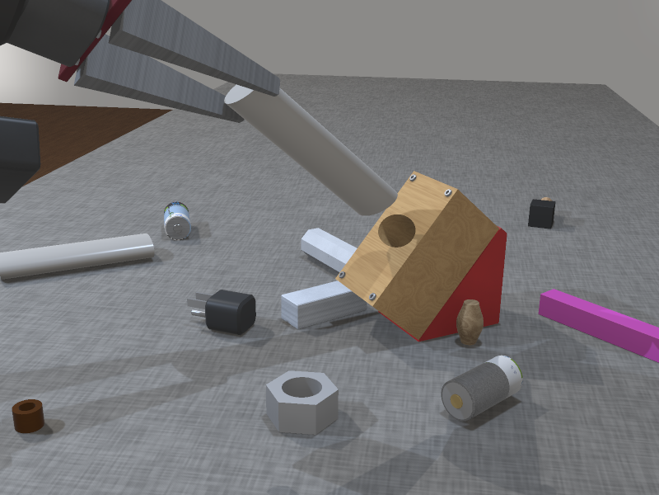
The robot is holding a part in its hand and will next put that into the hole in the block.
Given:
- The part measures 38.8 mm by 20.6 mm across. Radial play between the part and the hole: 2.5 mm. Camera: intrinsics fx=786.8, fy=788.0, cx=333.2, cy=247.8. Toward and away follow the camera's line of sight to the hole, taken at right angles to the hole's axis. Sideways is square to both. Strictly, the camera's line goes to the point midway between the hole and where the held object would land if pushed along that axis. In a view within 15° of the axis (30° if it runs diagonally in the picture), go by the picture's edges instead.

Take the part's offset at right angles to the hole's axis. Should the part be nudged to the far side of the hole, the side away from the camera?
No

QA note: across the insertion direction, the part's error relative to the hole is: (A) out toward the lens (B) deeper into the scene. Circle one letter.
B

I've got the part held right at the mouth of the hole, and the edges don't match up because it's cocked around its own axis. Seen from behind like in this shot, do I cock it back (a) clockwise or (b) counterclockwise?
a

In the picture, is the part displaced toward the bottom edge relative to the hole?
No

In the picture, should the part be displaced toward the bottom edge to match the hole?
Yes
